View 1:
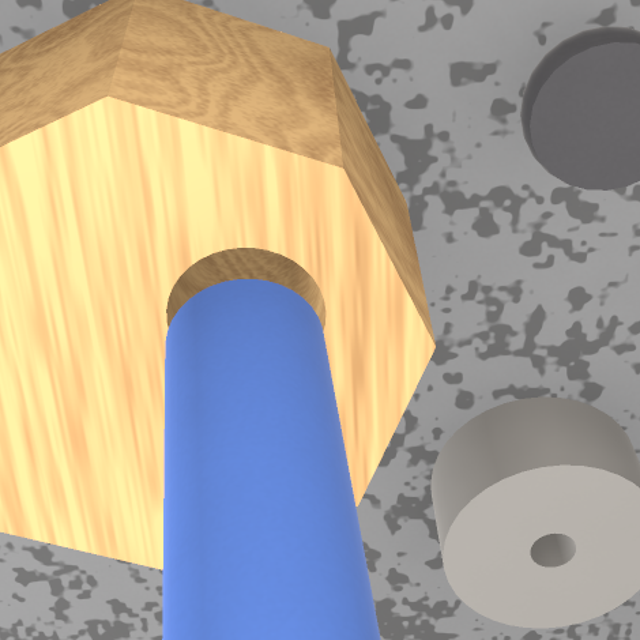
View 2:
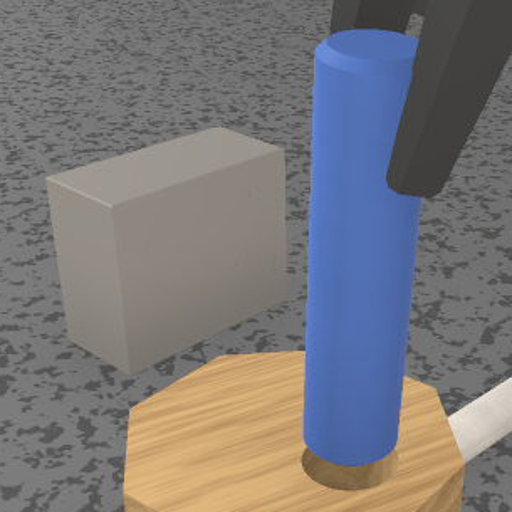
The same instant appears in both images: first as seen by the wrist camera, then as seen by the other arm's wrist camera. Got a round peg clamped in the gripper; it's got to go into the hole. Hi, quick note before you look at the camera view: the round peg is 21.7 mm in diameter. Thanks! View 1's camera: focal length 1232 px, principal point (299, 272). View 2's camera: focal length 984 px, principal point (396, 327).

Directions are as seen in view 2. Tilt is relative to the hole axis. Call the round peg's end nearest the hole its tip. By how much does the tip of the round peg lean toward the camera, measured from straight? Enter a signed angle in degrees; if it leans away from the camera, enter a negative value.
-3°

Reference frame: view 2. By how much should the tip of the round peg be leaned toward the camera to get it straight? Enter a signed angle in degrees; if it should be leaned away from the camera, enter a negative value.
3°

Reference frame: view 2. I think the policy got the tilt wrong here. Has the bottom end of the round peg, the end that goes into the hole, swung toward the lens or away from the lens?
away

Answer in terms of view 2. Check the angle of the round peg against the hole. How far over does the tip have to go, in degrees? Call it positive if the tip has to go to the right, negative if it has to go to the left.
+2°

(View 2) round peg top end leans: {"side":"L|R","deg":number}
{"side":"R","deg":2}

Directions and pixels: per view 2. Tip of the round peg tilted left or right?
Left
